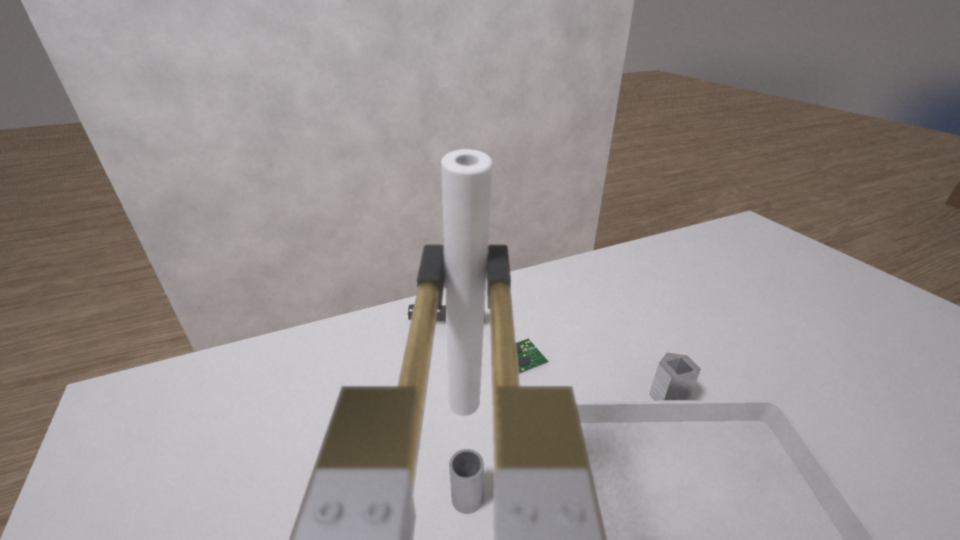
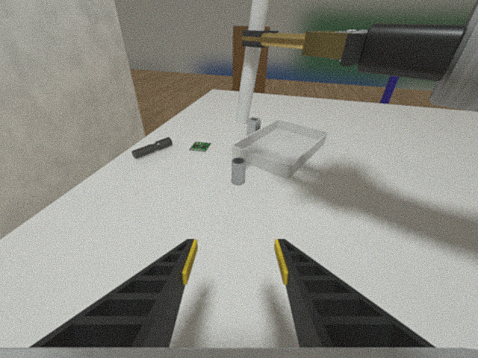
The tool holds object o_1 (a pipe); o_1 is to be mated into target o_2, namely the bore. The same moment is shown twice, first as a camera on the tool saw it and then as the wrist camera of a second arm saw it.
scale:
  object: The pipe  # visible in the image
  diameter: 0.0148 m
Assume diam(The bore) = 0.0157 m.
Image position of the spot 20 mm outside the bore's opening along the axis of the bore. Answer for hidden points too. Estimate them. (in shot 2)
[239, 147]

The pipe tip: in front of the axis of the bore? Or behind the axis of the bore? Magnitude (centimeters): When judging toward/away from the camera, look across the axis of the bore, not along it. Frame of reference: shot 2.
0.15 cm in front

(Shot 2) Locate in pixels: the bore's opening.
[238, 160]

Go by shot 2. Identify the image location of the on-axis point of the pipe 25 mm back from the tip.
[245, 100]

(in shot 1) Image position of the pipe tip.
[464, 401]

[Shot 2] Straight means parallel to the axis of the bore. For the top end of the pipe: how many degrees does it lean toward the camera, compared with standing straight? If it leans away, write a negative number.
+3°

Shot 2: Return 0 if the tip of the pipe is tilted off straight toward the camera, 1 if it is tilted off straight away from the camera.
1

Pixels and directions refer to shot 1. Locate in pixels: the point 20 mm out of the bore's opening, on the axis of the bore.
[465, 441]

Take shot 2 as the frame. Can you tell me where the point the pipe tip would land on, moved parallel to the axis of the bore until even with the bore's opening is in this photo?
[240, 161]

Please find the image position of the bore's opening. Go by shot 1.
[466, 464]

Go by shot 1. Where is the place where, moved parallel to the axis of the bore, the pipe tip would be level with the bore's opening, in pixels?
[466, 468]

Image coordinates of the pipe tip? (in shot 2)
[241, 121]

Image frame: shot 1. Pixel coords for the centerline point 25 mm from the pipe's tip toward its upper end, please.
[464, 369]

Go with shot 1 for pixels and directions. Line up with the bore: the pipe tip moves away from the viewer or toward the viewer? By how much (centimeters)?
0.27 cm away

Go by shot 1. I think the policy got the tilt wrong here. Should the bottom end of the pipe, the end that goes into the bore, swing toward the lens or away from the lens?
toward

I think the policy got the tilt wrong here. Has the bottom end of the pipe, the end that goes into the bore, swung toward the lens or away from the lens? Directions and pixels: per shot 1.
away
